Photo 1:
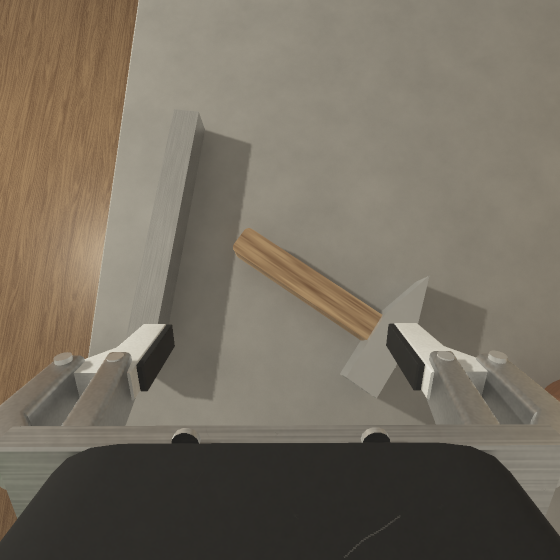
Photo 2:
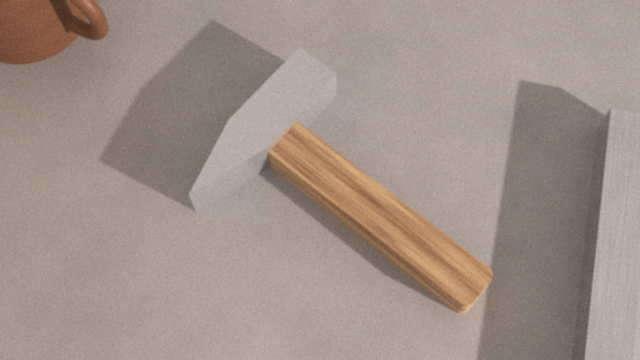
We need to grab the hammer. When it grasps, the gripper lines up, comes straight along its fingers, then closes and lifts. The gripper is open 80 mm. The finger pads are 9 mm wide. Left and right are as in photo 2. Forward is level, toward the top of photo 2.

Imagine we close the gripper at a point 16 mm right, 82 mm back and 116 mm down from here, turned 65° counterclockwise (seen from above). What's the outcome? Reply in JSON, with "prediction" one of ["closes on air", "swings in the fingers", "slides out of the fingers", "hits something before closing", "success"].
{"prediction": "closes on air"}
